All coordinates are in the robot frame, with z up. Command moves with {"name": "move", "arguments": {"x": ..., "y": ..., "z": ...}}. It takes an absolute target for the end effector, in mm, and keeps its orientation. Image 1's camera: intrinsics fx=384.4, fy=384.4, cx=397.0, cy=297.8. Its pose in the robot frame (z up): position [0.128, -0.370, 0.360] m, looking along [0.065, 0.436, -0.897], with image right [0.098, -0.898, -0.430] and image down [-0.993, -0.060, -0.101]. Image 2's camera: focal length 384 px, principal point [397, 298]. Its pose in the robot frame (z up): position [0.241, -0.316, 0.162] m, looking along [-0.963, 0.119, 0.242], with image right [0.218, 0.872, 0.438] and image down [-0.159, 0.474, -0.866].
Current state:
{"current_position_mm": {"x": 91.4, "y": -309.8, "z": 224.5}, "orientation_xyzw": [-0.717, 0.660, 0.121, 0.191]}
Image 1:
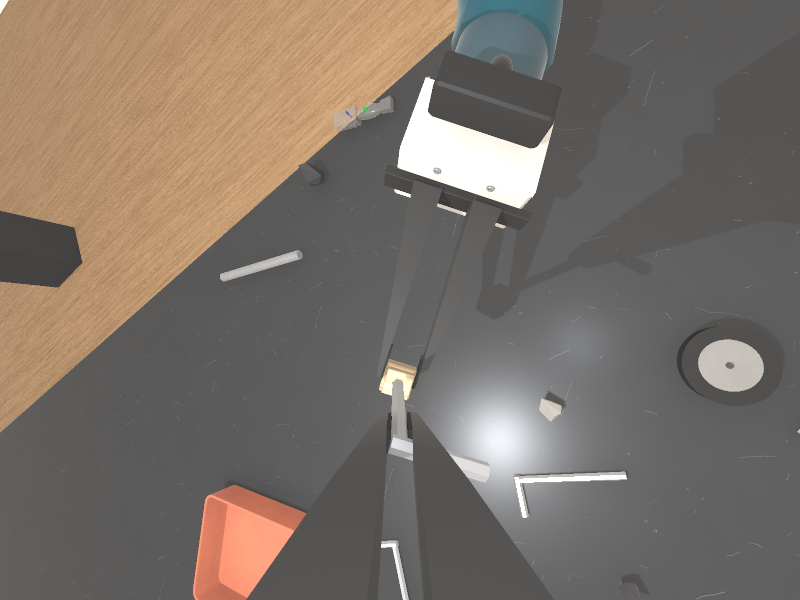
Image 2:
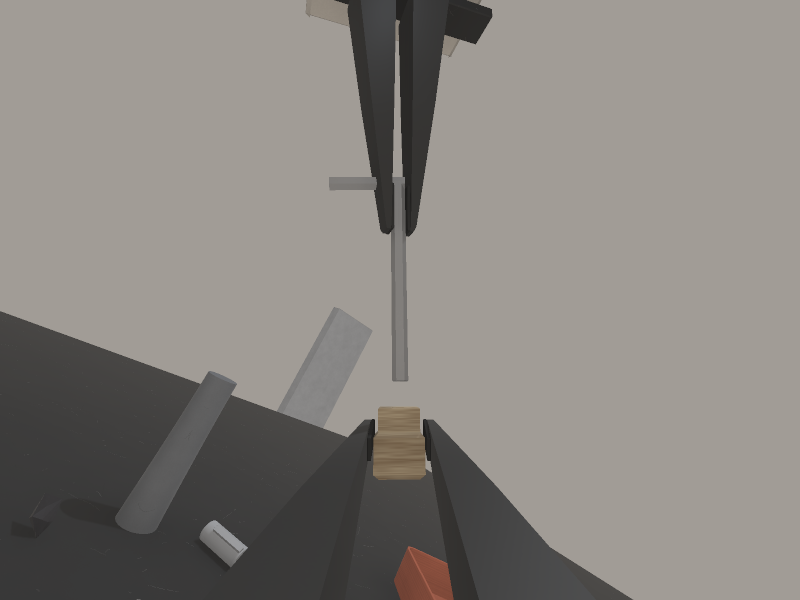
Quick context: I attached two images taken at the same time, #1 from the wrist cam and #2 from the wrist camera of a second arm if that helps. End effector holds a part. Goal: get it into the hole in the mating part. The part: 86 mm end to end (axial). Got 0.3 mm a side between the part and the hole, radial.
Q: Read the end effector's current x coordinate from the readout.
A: 91.4 mm
